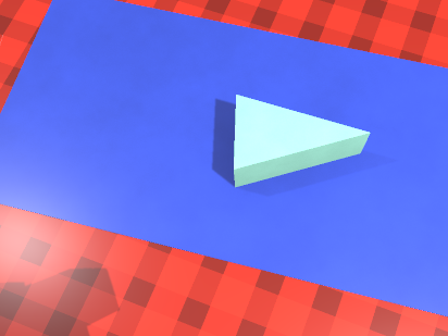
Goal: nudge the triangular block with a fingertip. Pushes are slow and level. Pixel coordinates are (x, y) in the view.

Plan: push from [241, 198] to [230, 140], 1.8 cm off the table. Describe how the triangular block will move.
It slides, and turns clockwise by about 40° (seen from above).

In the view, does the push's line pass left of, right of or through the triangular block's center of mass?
Left of it

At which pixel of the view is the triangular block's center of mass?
[278, 142]

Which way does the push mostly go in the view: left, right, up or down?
up
